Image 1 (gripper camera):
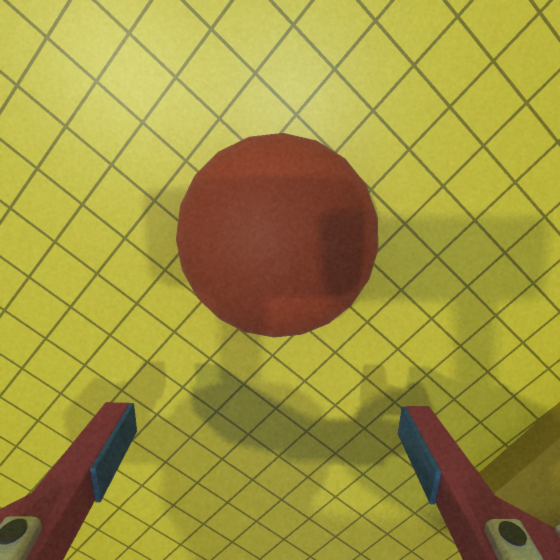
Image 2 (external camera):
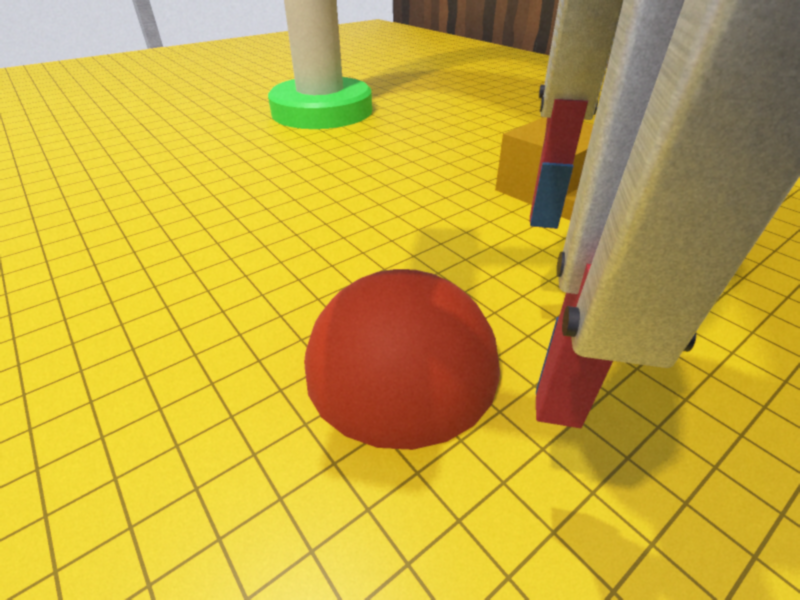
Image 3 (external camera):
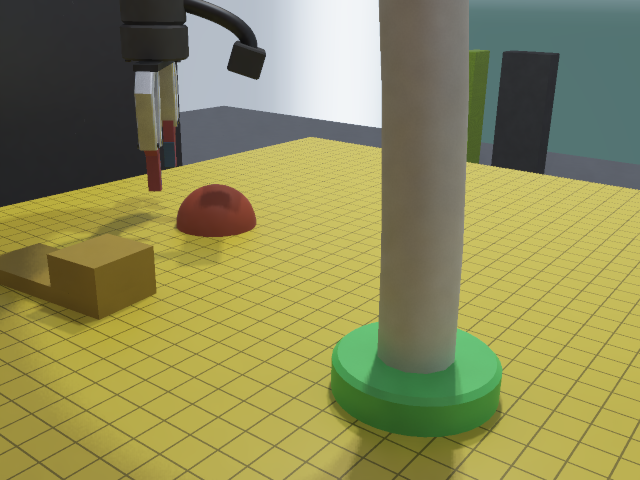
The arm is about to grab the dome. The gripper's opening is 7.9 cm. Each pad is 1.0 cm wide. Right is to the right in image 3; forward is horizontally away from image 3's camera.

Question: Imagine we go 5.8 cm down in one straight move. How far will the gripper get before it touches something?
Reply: About 4.4 cm
